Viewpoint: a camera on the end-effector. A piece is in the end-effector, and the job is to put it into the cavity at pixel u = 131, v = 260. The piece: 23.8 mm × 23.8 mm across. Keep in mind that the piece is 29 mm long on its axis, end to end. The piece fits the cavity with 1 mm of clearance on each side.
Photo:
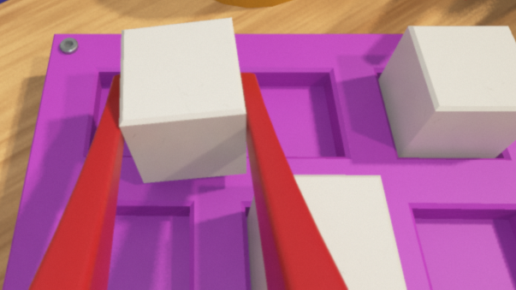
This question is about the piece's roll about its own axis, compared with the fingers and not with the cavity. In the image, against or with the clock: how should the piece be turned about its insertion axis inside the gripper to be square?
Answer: with the clock
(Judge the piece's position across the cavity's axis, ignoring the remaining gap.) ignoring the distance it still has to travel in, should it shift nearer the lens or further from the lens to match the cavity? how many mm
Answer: nearer the lens, 26.9 mm
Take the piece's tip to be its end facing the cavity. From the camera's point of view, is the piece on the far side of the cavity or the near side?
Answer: The far side
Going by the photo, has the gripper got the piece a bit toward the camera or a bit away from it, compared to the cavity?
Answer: A bit away from the camera, 26.9 mm.
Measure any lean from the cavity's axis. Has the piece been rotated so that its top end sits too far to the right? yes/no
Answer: no
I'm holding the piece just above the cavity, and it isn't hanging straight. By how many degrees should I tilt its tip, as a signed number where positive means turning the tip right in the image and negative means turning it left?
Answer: -6°
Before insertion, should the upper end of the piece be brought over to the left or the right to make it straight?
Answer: right
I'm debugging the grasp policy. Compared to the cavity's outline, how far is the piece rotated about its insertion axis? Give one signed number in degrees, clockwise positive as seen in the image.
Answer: -4°
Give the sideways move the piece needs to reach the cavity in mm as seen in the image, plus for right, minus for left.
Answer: -17.2 mm
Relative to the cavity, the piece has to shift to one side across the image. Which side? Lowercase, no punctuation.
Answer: left
